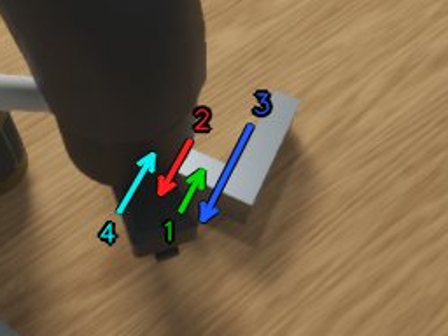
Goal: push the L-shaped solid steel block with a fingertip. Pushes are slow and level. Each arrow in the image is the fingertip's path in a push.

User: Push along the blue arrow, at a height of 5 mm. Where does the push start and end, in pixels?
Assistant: From (250, 126) to (203, 219)

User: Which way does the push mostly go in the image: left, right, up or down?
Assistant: down

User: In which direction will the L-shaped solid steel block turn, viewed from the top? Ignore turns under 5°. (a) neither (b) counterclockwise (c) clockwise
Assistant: a
